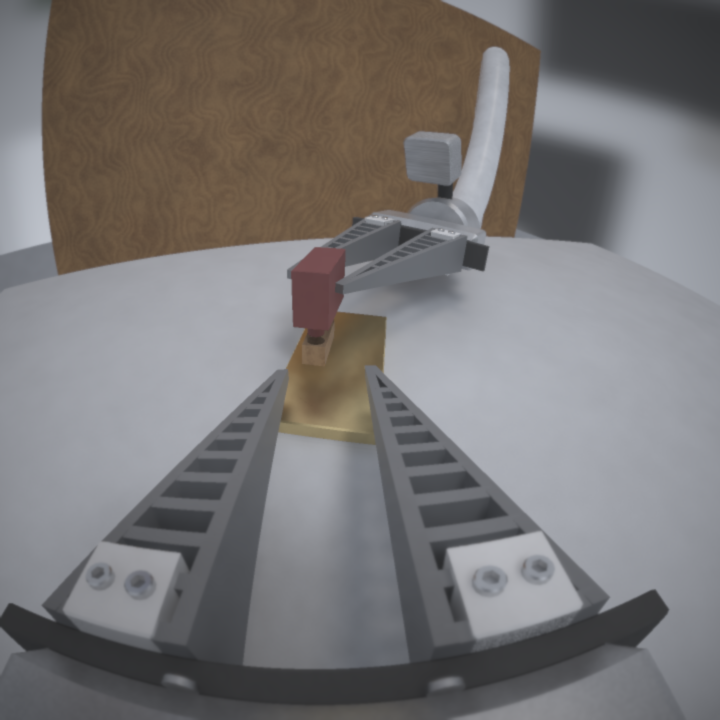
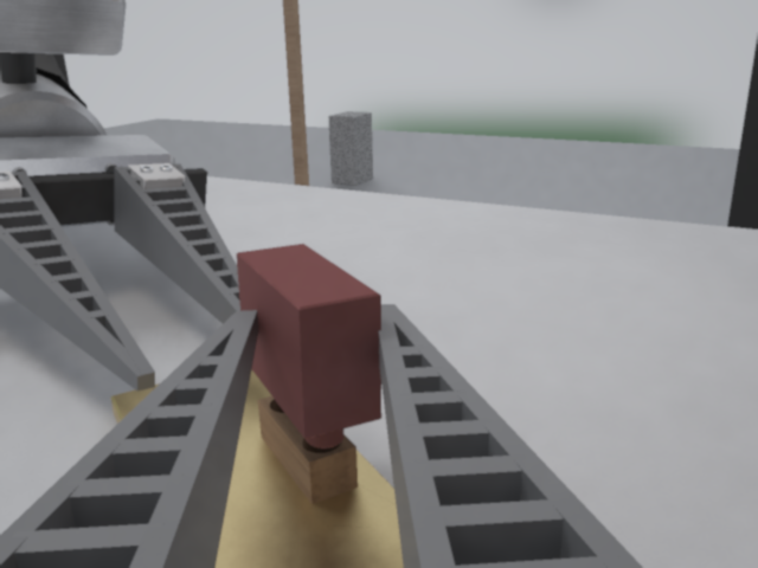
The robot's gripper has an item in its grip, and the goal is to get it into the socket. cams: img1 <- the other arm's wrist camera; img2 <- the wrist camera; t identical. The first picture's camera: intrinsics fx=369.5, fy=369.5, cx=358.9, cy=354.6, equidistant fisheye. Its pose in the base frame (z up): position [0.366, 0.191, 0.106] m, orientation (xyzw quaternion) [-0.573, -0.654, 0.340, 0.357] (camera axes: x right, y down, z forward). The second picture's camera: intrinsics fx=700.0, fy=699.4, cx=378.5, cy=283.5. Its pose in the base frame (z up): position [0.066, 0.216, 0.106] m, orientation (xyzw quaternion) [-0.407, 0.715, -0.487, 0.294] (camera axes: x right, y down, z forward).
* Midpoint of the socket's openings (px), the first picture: [319, 331]
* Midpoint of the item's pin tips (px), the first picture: [320, 324]
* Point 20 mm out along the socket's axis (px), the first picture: [320, 295]
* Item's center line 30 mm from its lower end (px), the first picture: [320, 269]
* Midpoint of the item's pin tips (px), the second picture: [308, 418]
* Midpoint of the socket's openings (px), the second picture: [303, 421]
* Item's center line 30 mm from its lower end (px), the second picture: [303, 296]
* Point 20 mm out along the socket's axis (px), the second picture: [298, 344]
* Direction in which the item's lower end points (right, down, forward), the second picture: [0.01, 0.94, 0.33]
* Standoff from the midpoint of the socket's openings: 2 mm
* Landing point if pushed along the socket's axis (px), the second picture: [309, 427]
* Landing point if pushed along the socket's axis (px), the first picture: [320, 328]
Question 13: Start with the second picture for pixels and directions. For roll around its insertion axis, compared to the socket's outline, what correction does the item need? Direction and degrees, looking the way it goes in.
Counterclockwise 3°
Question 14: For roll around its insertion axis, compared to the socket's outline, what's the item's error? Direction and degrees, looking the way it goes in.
Clockwise 3°
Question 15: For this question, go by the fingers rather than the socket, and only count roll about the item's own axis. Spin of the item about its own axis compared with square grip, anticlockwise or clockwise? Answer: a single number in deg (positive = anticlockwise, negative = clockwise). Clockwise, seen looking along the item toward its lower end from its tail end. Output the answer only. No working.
24
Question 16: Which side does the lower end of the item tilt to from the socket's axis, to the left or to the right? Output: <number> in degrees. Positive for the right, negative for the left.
-1
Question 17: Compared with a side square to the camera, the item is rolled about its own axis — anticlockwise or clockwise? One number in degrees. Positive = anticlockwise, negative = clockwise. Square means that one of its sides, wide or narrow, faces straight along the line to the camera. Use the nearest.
20
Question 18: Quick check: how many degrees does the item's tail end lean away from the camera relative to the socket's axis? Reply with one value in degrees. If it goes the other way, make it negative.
1
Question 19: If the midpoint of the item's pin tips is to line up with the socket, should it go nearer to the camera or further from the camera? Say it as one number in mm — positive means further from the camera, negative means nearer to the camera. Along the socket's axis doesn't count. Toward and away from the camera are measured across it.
3
